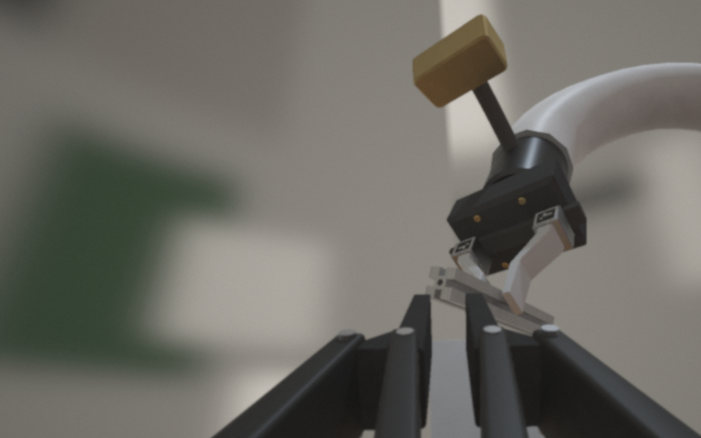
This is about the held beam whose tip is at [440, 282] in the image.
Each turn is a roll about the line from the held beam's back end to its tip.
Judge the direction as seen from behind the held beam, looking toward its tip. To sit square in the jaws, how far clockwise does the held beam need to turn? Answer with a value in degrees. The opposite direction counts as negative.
19.4
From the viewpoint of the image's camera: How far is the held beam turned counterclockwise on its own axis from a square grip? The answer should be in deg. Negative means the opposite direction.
-19.4
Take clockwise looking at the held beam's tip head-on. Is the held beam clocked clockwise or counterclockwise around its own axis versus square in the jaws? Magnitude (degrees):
19.4° clockwise
